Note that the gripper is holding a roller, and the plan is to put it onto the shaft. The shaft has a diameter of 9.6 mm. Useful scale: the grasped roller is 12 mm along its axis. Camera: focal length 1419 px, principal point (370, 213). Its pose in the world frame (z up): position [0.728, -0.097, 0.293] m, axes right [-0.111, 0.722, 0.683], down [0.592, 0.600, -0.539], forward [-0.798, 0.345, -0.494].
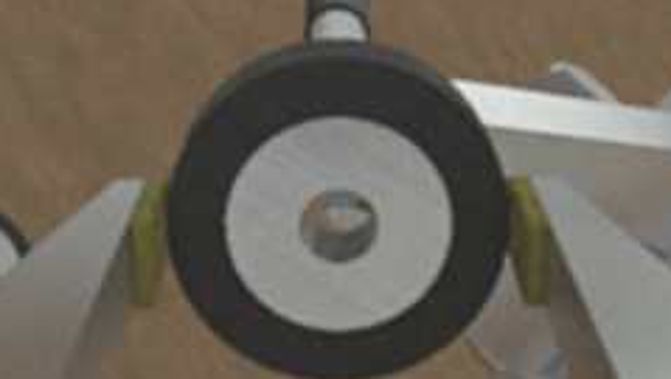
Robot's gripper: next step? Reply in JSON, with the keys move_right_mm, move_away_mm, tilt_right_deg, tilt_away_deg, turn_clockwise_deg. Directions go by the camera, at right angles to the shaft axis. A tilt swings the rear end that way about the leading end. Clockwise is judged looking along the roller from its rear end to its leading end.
{"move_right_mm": 0.0, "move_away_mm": 0.1, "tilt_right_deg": 0, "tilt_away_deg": 6, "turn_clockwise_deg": 0}
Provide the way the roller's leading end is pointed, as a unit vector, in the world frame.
[-0.95, 0.11, -0.31]
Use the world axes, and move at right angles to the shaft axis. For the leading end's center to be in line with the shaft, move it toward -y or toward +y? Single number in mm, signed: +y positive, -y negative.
0.1
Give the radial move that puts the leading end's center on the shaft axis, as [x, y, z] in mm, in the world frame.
[0.0, 0.1, -0.1]
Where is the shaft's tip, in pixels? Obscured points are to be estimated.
(338, 176)
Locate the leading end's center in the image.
(338, 197)
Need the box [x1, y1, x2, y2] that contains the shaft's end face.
[303, 144, 372, 207]
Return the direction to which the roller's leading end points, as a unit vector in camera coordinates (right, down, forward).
[-0.03, -0.33, 0.94]
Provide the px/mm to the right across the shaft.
7.3
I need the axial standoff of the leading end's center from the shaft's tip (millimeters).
7.1 mm
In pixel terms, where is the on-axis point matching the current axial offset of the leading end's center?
(338, 197)
